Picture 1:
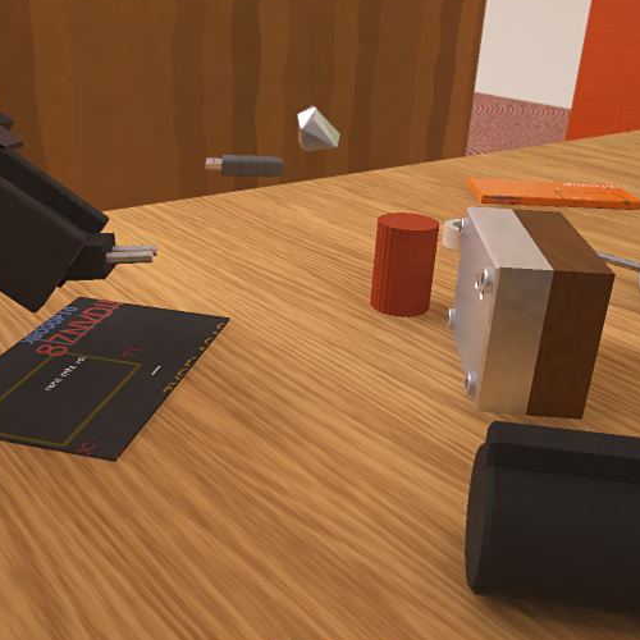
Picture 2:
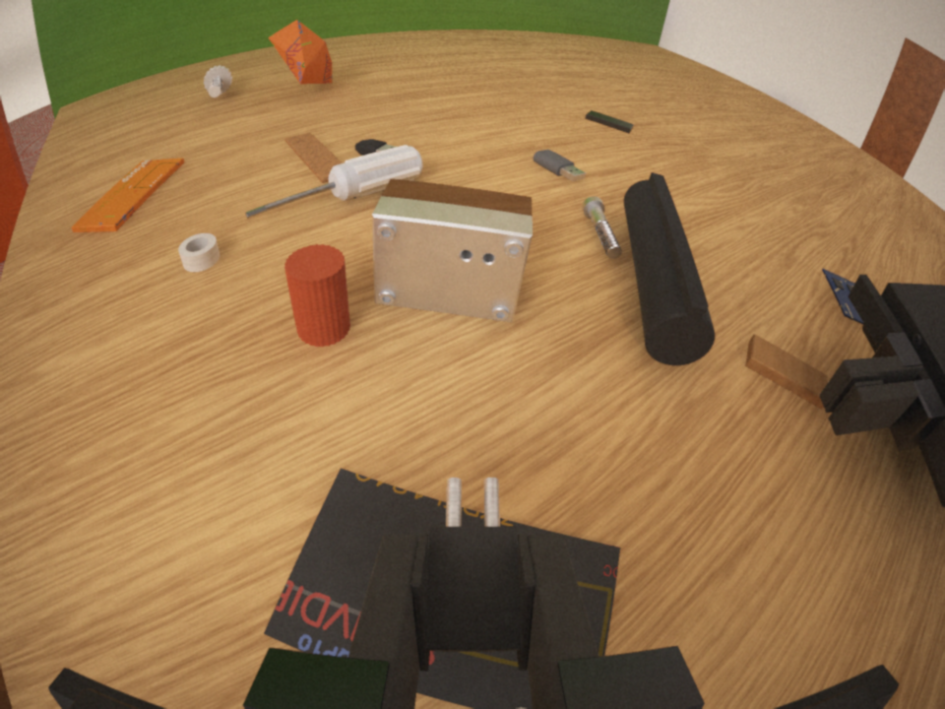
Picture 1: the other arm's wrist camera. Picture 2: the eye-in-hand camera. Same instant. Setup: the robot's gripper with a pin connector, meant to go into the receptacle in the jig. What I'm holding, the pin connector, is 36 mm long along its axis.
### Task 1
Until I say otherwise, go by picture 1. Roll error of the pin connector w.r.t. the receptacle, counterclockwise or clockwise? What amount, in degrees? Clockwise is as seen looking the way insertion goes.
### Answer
6° counterclockwise
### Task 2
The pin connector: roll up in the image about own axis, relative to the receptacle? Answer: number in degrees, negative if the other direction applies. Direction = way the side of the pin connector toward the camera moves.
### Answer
6
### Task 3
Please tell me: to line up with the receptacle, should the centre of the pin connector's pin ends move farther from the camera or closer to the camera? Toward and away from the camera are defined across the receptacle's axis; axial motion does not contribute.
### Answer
farther
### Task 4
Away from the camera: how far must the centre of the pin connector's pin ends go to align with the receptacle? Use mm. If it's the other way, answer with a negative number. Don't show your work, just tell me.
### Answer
7
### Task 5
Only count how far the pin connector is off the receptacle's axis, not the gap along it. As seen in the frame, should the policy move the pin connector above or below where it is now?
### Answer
Below
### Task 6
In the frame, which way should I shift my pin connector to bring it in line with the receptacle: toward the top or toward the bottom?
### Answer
bottom
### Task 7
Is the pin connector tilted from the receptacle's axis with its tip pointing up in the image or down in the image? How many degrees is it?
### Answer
6° up
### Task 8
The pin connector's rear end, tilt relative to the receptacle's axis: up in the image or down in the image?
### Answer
down
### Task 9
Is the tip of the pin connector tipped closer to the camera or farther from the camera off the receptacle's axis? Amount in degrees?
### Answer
4° farther
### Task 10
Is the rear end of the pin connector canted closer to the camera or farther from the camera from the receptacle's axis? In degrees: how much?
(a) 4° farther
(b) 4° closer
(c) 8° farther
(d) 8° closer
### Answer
b
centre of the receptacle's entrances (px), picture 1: (479, 286)
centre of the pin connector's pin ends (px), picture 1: (154, 253)
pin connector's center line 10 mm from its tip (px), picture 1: (117, 254)
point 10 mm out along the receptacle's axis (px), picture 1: (442, 284)
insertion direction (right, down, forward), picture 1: [1.00, 0.07, -0.04]
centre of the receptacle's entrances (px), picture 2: (477, 257)
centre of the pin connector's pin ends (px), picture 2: (472, 480)
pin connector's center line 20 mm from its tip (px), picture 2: (473, 570)
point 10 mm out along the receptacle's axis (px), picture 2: (475, 274)
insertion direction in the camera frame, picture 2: [0.09, -0.73, 0.68]
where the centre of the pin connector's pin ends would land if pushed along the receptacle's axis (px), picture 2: (495, 246)
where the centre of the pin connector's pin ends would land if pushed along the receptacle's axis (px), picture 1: (485, 274)
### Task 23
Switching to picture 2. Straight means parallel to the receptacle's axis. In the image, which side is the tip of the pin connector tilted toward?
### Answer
Left
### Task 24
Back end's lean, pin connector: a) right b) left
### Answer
a
